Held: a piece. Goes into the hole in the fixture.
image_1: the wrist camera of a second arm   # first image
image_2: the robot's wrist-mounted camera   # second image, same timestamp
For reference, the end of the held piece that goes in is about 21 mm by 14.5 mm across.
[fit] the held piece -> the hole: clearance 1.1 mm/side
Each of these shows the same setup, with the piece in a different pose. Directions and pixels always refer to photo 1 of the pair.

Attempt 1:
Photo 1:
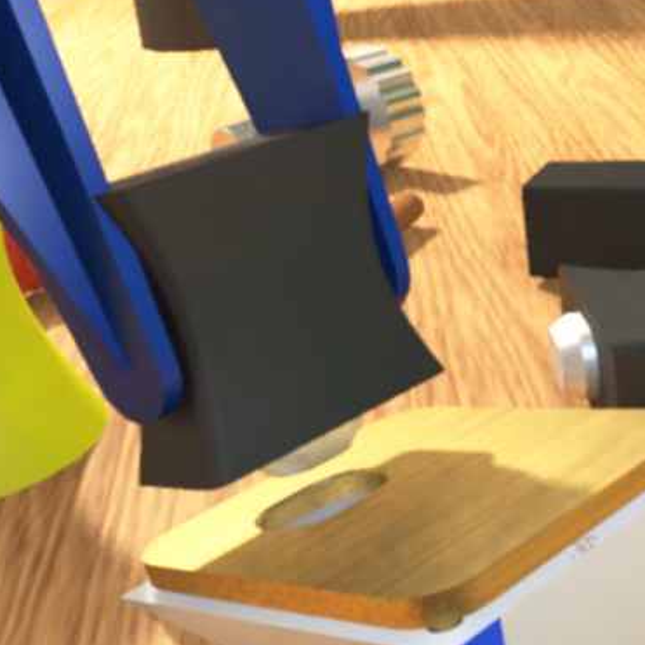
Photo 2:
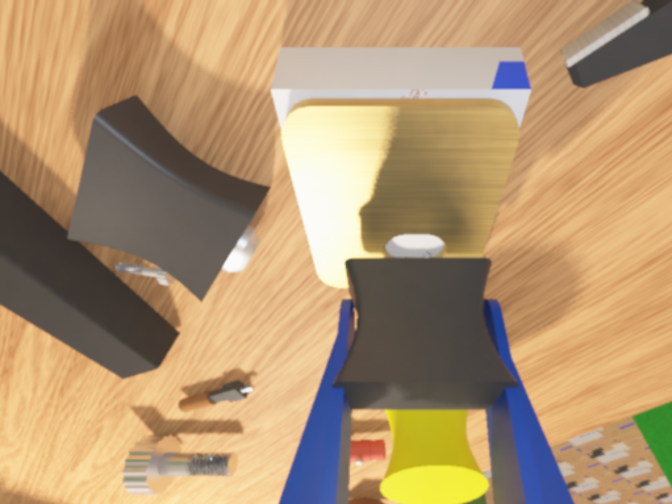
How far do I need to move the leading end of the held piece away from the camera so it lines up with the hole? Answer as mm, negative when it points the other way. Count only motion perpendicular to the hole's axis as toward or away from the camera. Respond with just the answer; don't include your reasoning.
0.0
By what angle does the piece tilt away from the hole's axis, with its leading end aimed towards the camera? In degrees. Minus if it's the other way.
0.0
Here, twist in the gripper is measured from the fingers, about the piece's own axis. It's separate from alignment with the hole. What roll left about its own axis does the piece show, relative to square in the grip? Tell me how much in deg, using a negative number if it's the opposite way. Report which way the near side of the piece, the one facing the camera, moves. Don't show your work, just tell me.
0.0

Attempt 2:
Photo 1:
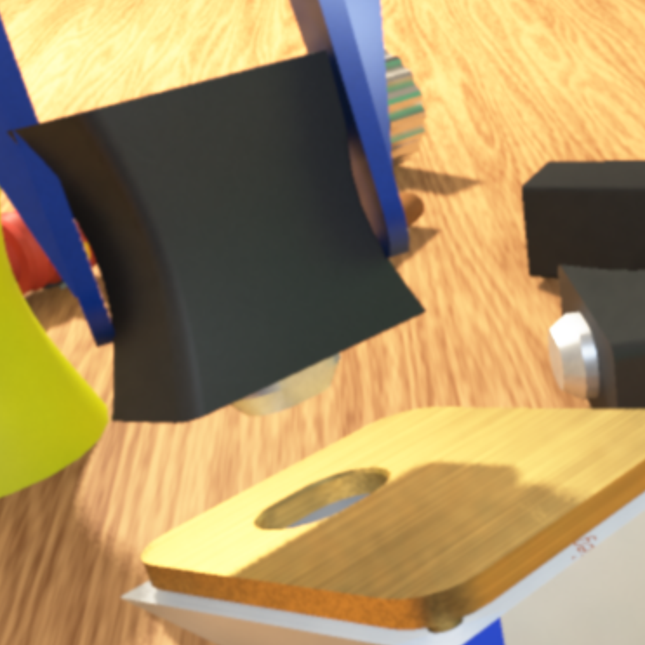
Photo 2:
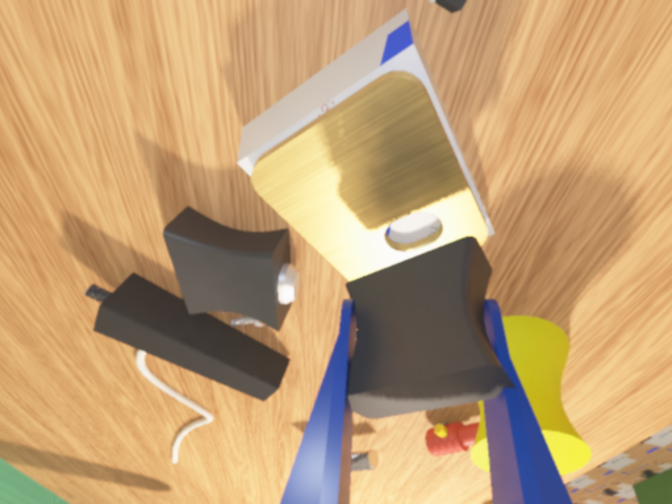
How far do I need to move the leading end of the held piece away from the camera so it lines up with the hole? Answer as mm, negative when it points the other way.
0.3
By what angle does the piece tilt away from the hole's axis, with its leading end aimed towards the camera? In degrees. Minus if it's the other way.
0.0
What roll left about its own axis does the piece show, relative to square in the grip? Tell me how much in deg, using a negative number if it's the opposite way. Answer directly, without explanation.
-29.9
